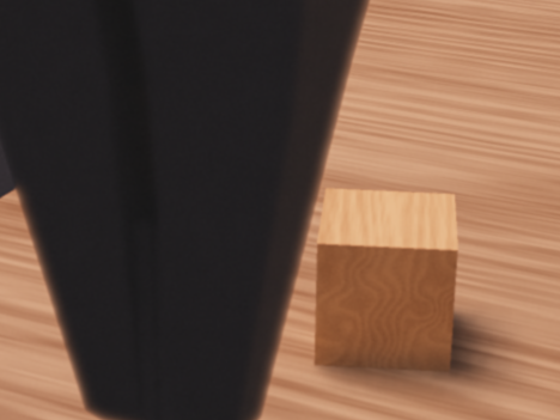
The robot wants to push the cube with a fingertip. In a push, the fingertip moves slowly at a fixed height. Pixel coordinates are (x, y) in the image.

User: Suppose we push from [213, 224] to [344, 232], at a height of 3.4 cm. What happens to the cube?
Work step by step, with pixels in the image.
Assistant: In the image, it goes mostly right.
The center of mass is at [386, 277]. Projected to the push's height, it's at [388, 234].
The push's line passes through the center of mass.
Pushing right, through the center of mass, slides it with almost no turn.
Answer: It slides along with almost no turn.
